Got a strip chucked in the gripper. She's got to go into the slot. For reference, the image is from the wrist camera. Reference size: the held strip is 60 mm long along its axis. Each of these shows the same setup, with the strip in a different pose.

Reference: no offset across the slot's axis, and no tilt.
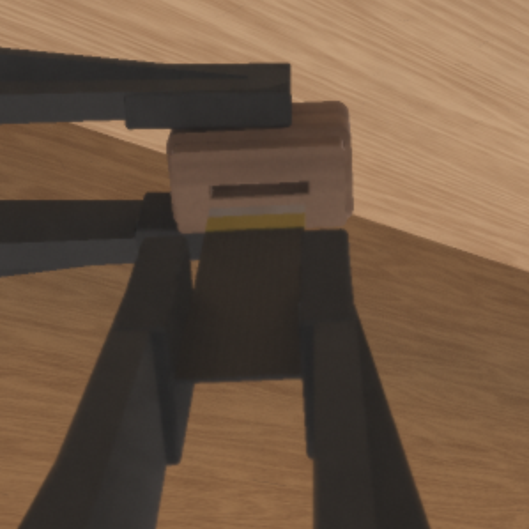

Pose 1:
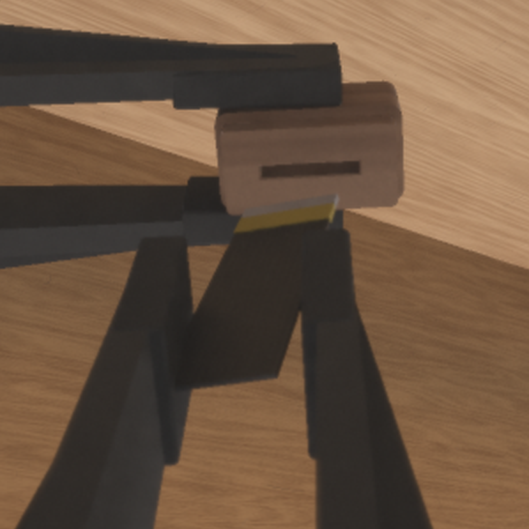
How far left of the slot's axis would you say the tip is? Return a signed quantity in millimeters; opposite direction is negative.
3.0

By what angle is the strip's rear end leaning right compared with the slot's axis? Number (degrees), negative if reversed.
-8.4

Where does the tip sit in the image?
(291, 204)

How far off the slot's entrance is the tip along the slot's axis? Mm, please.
8.0 mm
